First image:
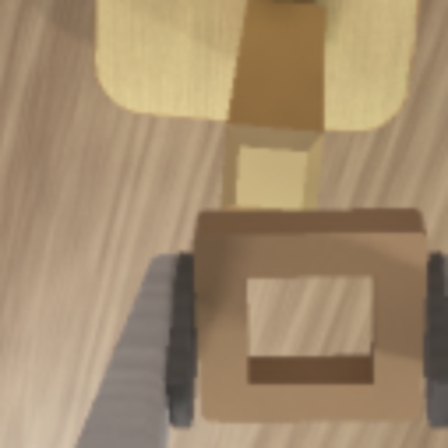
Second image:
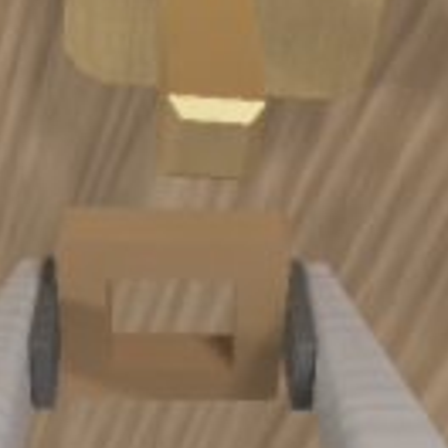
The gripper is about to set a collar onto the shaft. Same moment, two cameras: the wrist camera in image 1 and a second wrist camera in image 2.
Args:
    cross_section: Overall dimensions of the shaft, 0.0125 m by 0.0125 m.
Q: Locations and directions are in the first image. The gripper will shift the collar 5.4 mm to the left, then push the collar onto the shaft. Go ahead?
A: Not yet. Tilt the collar's back end 2 degrees further from the camera, pivoting on its leading end. Twist it 5 degrees clockwise, as seen from its back end. Then make that move, and guide it straight on.
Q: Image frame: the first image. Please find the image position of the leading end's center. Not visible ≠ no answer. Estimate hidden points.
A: x=310, y=304
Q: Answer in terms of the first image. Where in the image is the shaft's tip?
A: x=270, y=178
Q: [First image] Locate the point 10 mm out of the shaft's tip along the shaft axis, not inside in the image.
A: x=267, y=218
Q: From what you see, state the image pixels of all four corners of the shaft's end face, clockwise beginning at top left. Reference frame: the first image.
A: x=239, y=146, x=307, y=152, x=301, y=210, x=235, y=205
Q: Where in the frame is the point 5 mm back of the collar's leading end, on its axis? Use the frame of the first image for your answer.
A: x=310, y=329
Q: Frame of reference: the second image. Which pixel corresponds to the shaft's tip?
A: x=212, y=148
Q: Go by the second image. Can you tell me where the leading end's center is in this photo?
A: x=172, y=290
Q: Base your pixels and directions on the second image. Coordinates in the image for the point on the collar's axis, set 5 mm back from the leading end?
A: x=172, y=322
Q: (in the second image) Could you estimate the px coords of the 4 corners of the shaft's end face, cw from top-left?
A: x=182, y=118, x=249, y=123, x=241, y=177, x=175, y=173
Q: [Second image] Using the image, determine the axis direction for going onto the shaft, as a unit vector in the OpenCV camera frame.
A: [-0.04, -0.59, 0.81]
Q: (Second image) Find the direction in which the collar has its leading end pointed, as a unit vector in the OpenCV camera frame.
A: [-0.01, -0.62, 0.78]
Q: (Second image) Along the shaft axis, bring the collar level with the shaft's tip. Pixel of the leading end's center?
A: x=170, y=144
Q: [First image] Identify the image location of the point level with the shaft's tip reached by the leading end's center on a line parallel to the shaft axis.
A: x=313, y=183
